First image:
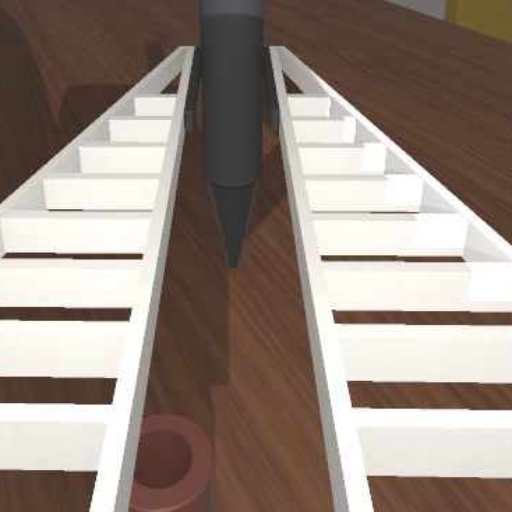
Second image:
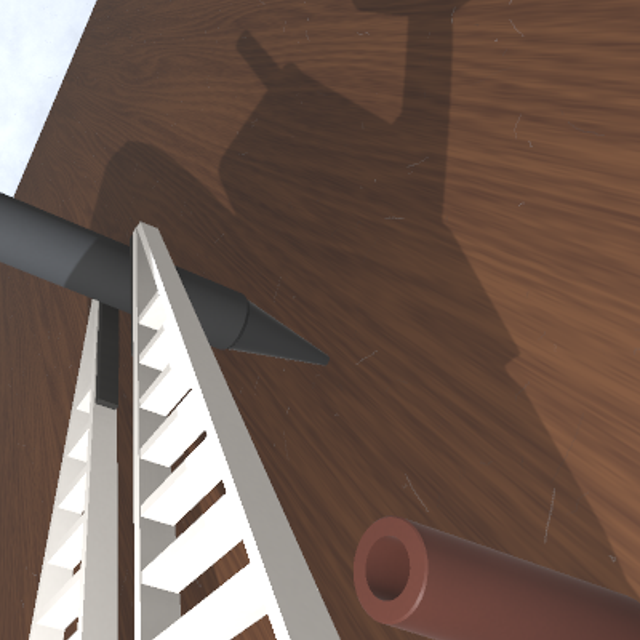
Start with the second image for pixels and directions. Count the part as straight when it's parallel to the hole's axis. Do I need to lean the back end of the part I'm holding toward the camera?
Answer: Yes.
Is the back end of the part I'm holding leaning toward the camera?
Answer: No.
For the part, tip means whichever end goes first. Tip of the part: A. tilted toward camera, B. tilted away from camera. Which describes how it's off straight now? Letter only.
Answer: A
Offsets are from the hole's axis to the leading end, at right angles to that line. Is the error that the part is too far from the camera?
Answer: Yes
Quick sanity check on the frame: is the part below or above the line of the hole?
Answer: Above
